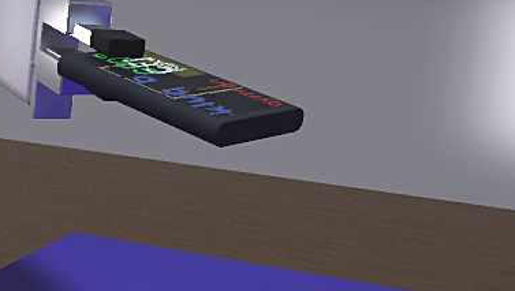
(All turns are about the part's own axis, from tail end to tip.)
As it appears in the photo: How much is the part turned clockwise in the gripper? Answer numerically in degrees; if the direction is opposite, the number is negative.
-4
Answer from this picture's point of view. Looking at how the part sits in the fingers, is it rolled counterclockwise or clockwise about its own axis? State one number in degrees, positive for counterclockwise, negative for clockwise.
4
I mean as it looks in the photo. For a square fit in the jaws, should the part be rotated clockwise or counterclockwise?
clockwise
